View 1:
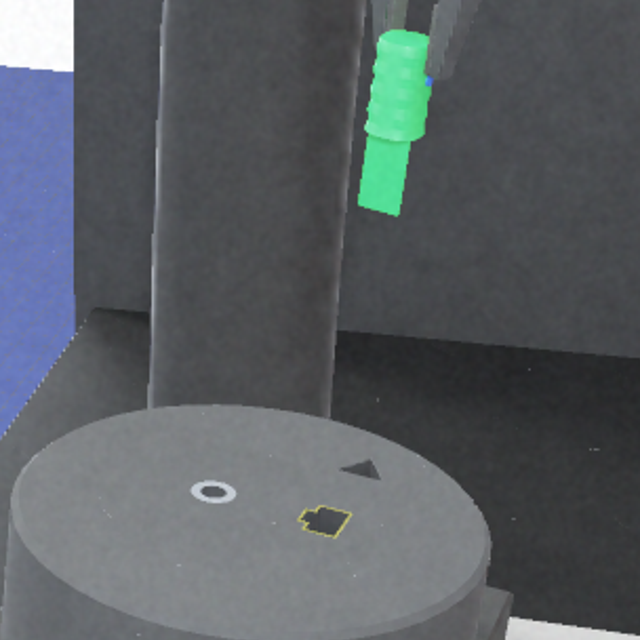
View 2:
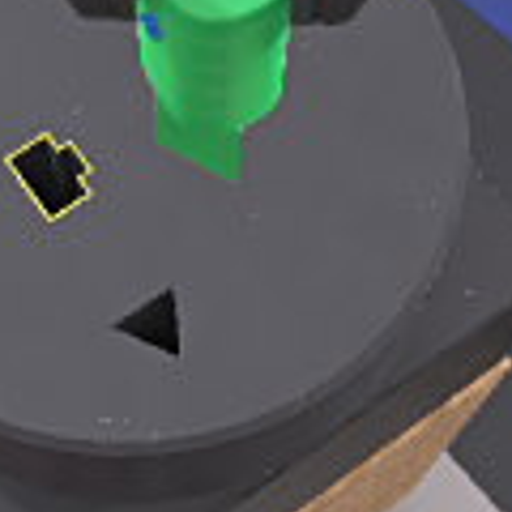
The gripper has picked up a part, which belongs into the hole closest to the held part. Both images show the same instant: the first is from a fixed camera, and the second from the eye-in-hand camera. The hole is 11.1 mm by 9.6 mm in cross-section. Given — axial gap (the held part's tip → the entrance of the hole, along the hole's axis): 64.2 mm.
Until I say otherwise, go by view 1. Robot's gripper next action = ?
Twist the part 6° counterclockwise, as seen from its rear end. Shift the part 4.8 mm right and 5.5 mm towards the camera. Then guide it straight in.
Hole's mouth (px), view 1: (364, 469)
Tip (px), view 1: (382, 207)
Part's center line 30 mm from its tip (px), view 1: (402, 81)
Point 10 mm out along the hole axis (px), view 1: (369, 432)
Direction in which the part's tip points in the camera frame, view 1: [-0.17, 0.91, 0.39]
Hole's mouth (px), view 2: (155, 322)
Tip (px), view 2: (209, 143)
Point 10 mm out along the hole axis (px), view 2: (153, 301)
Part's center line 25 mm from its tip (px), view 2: (211, 33)
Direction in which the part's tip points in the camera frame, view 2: [0.00, 0.41, 0.91]
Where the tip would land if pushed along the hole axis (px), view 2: (204, 323)
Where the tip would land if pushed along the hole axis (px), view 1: (345, 456)
